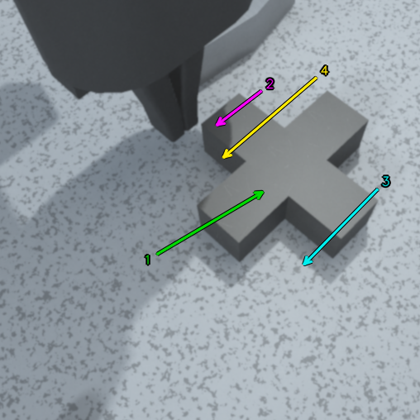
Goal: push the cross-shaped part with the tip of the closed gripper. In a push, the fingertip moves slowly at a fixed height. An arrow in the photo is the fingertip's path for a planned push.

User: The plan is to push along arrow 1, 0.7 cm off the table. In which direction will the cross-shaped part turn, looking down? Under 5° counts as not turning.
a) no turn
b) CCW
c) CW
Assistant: a
